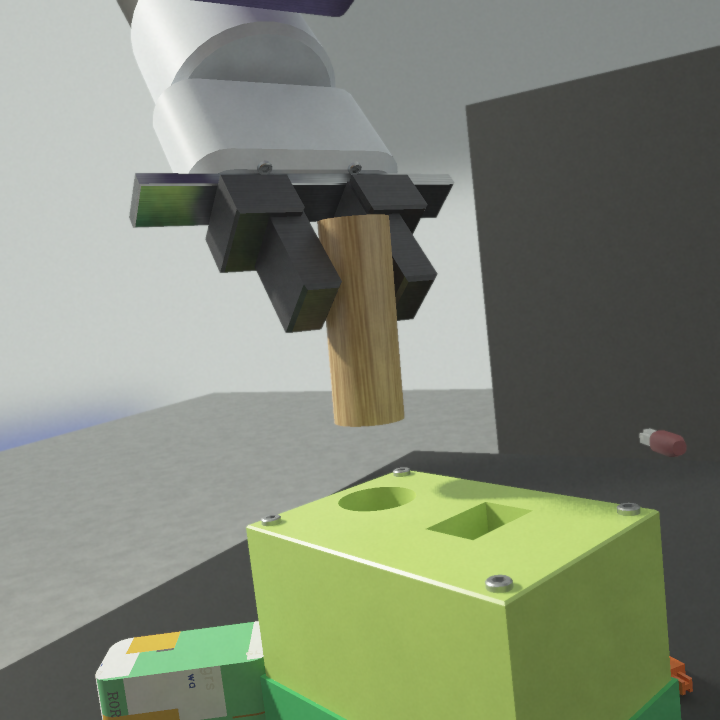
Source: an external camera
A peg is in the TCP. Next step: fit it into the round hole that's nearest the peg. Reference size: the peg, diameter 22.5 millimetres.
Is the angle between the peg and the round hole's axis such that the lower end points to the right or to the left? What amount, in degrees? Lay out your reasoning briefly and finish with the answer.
Lower end at [369, 419]
50 mm back along its center line: [356, 262]
If it were straight, that would be at [351, 263]
The difference has a component of 5.0 px to the right
At about 3.19 px/mm, that's 5.0 / 3.19 = 1.6 mm
Its top leans asin(1.6 / 50) = 2° that way, so its lower end points to the left
Answer: Left, 2°

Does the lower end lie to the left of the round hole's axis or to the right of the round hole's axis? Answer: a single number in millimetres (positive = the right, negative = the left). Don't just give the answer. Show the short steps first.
Lower end at [369, 419], round hole at [377, 498]
Gap along the axis ≈ 23.1 mm
Pushed straight in, it lands at [377, 489]
Its miss has a component of 1.5 px to the right
Scale that way ≈ 3.15 px/mm
Offset = 1.5 / 3.15 = 0.5 mm
Answer: 0.5

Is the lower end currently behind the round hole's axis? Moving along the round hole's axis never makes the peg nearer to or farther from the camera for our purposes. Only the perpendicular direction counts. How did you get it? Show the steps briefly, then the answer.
Lower end at [369, 419], round hole at [377, 498]
Gap along the axis ≈ 23.1 mm
Pushed straight in, it lands at [377, 489]
Its miss has a component of 8.7 px away from the viewer
Scale that way ≈ 0.91 px/mm
Offset = 8.7 / 0.91 = 9.6 mm
Answer: Yes

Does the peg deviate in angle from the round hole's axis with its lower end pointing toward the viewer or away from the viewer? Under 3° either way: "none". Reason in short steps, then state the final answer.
If it were straight, the peg would be seen about 79° from end-on
It's seen about 80° from end-on
Its top leans 80 - 79 = 1° away from the viewer, so its lower end points toward the viewer
Answer: none
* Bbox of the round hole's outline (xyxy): [338, 486, 416, 511]
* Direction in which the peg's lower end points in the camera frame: [0.08, 0.99, 0.09]
